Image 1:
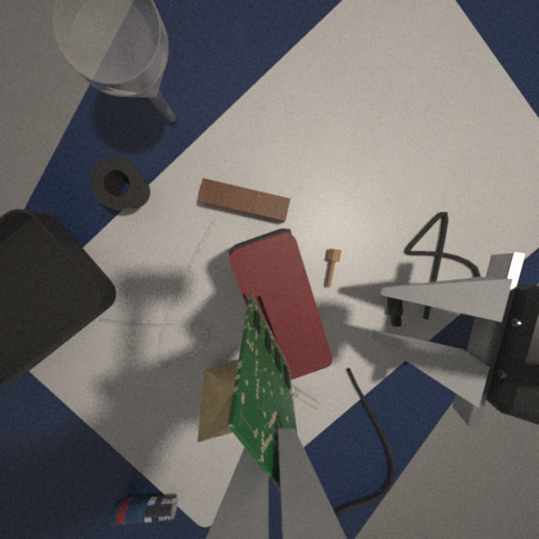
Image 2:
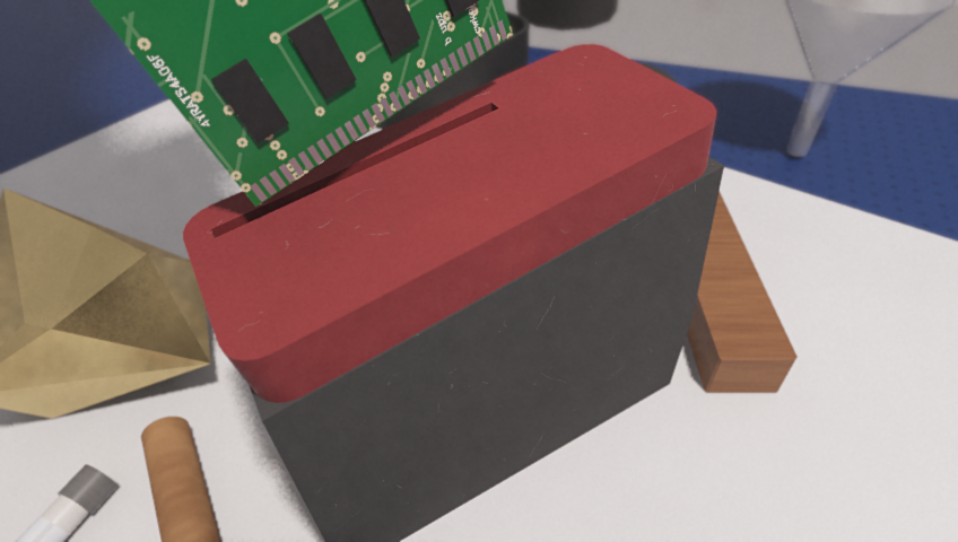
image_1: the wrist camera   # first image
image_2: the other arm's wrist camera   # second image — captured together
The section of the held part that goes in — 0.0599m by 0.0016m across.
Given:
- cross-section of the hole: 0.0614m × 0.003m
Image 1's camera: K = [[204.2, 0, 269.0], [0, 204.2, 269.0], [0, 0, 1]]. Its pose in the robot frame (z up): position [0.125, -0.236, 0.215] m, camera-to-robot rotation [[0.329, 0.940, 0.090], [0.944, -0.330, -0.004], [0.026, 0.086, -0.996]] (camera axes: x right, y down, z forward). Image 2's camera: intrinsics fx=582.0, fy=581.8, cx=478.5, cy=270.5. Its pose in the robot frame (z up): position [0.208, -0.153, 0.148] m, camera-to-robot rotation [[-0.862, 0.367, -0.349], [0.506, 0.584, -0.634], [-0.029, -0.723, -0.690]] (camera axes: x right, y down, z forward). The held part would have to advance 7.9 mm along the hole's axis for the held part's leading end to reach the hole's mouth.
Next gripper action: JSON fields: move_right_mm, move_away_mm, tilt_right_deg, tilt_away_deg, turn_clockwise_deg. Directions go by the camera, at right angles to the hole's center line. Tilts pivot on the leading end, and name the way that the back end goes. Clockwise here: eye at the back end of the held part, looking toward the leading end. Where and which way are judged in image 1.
{"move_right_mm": 1.1, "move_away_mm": 7.8, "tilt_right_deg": 5, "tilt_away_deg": -10, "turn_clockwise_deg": 4}

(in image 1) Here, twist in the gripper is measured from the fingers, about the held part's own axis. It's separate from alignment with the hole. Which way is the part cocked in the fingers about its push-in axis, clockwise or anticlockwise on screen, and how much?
anticlockwise, 21.6°

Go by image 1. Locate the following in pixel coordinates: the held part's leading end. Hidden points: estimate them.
(271, 333)

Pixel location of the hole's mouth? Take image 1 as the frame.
(273, 337)

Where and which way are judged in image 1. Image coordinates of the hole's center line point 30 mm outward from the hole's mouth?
(278, 367)

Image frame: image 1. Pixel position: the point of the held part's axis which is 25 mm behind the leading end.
(271, 366)

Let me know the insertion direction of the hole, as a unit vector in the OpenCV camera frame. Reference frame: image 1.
[-0.07, -0.21, 0.98]

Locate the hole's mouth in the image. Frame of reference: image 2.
(363, 165)

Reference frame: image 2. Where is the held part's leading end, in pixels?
(390, 115)

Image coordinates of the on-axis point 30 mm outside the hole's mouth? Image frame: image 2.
(310, 13)

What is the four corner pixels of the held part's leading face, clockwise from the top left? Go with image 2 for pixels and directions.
(258, 201), (504, 36), (509, 37), (261, 204)

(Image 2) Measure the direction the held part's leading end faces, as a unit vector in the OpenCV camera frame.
[0.32, 0.65, 0.68]

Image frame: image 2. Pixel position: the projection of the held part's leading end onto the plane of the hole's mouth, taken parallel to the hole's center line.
(399, 149)

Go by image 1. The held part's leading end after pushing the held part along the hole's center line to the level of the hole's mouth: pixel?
(270, 326)

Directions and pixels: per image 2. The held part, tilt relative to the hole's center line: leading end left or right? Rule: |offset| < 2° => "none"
Right

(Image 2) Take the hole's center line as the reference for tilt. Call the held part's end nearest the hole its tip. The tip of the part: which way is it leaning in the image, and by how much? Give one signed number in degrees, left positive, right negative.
-10.1°
